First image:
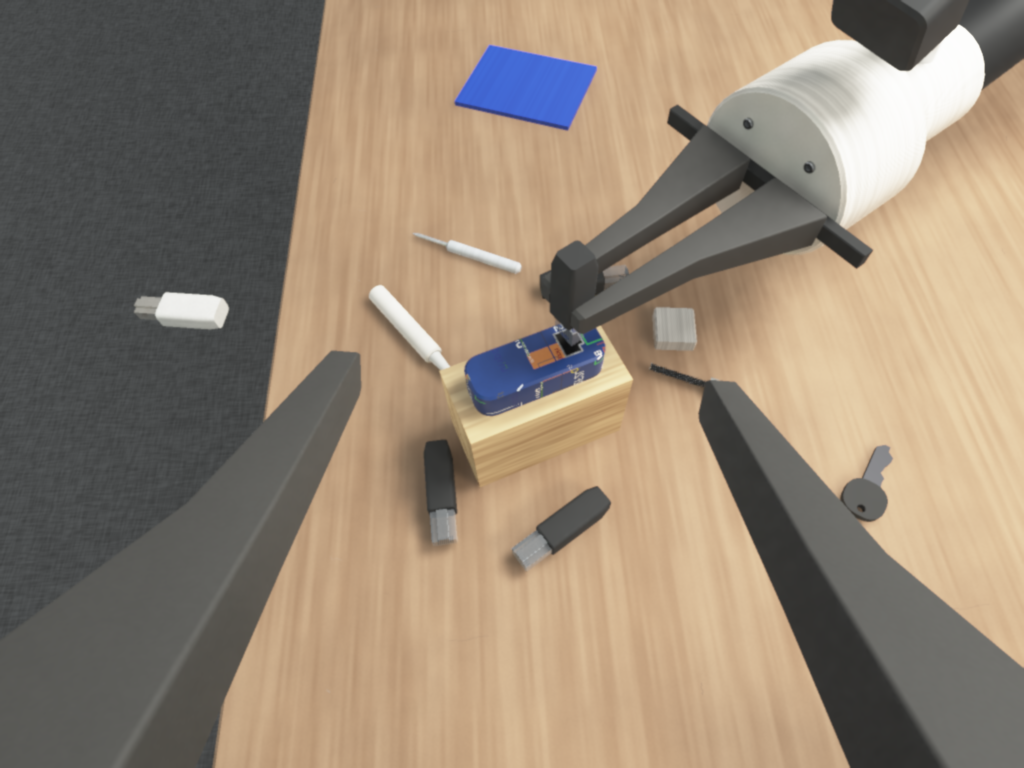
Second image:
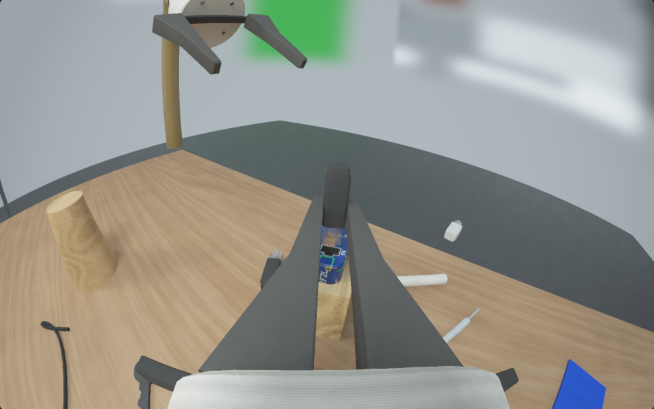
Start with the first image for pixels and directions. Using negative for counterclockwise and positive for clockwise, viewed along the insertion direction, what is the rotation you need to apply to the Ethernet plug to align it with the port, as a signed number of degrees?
+13°
